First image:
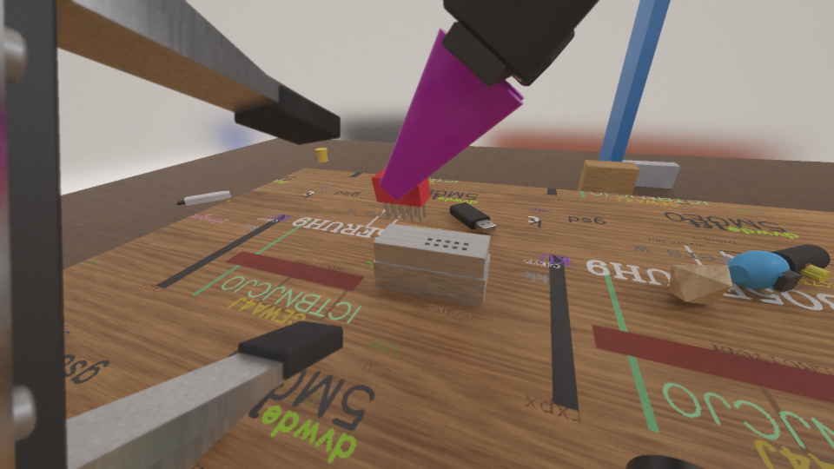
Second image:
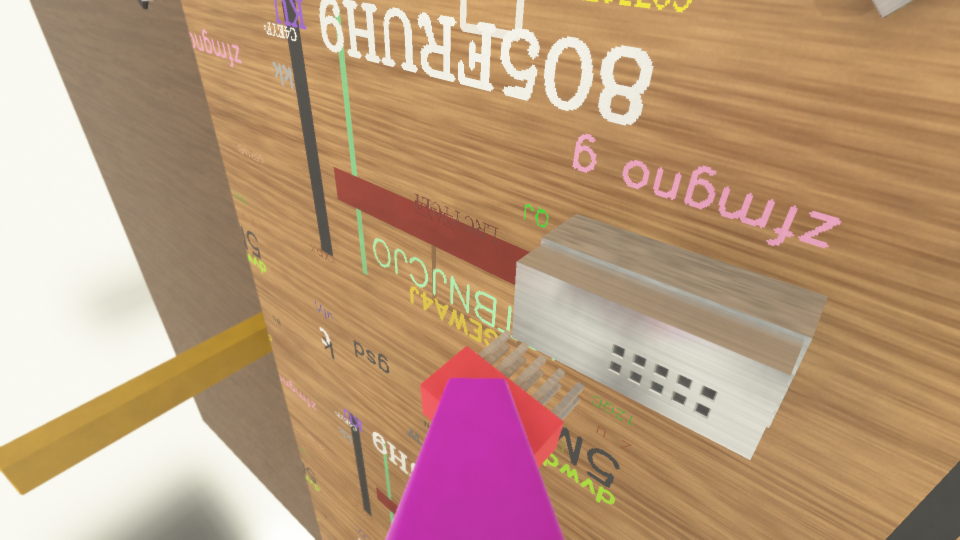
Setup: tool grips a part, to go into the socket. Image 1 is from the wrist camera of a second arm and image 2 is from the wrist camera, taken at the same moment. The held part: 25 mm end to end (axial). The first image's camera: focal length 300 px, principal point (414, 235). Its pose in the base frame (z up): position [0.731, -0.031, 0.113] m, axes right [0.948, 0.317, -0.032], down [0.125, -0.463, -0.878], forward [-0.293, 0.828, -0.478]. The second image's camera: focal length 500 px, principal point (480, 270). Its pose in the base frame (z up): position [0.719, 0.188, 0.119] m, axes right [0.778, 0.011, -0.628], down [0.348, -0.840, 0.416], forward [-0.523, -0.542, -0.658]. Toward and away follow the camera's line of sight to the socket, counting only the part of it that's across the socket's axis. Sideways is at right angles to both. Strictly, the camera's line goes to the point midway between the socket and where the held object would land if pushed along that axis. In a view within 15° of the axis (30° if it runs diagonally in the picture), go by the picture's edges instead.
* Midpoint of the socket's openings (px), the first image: (446, 243)
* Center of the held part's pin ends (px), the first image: (406, 217)
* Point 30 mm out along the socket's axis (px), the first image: (447, 191)
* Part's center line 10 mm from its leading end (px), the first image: (403, 201)
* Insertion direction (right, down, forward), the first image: [0.03, 0.88, 0.48]
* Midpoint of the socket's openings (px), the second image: (658, 380)
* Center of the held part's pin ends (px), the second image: (542, 364)
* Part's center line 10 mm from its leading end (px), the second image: (513, 392)
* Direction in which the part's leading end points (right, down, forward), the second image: [0.68, -0.50, 0.54]
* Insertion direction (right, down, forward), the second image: [0.63, -0.42, 0.66]
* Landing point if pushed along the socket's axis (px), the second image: (570, 336)
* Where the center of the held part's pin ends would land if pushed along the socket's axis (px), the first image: (407, 238)

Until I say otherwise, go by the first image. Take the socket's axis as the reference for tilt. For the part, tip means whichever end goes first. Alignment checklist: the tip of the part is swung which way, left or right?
right

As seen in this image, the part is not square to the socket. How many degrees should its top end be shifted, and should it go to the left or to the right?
6.3 degrees, to the right

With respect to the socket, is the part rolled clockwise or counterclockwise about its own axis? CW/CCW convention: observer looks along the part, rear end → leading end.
Clockwise

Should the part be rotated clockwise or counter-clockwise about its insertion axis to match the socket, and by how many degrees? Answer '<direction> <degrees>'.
counter-clockwise 8.6

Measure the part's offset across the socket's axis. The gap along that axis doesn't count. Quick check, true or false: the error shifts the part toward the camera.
False

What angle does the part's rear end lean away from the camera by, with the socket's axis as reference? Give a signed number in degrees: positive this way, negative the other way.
-6.1

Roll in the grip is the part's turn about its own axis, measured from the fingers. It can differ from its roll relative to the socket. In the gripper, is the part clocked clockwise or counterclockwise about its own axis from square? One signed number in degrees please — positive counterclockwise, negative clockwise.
-8.9
